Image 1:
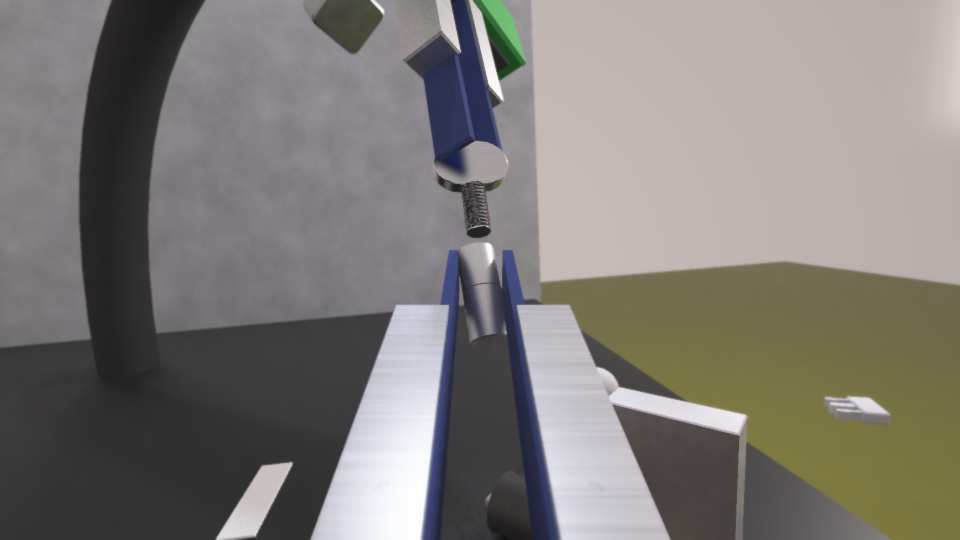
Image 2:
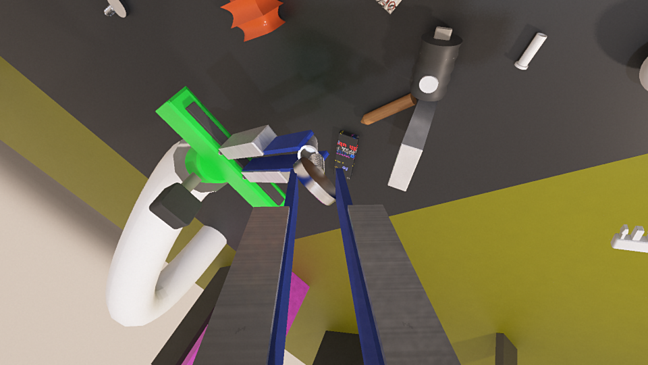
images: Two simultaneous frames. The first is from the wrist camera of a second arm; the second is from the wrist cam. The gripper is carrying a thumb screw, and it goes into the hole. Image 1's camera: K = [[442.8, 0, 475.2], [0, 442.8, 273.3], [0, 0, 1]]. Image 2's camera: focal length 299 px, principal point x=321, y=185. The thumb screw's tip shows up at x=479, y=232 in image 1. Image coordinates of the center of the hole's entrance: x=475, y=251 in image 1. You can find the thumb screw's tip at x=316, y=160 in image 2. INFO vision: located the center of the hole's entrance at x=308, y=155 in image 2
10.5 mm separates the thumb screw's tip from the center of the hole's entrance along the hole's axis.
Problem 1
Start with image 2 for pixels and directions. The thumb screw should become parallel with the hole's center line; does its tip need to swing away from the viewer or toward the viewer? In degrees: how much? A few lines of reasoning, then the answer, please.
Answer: Tip at x=316, y=160
30 mm back along its center line: x=316, y=180
If it were straight, that would be at x=317, y=177
The difference has a component of 2.9 px away from the viewer
At about 1.69 px/mm, that's 2.9 / 1.69 = 1.7 mm
Its tail end leans asin(1.7 / 30) = 3° that way, so its tip points toward the viewer
Final answer: 3° away

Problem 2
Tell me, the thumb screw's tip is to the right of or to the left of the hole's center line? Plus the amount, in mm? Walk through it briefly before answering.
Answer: Tip at x=316, y=160, hole at x=308, y=155
Gap along the axis ≈ 10.5 mm
Pushed straight in, it lands at x=316, y=155
Its miss has a component of 8.1 px to the right
Scale that way ≈ 1.49 px/mm
Offset = 8.1 / 1.49 = 5.4 mm
Final answer: 5.4 mm right
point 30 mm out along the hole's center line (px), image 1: x=463, y=185
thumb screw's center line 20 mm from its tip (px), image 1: x=473, y=189
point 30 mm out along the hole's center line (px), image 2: x=307, y=170
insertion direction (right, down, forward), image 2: [-0.03, -0.39, 0.92]
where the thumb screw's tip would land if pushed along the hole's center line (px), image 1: x=483, y=256

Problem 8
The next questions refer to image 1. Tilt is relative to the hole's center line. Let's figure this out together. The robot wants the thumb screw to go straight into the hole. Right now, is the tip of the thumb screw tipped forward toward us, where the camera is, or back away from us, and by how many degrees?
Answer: Back away from us, 2 degrees.

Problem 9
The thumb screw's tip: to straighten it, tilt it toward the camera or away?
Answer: Toward, by 2°.
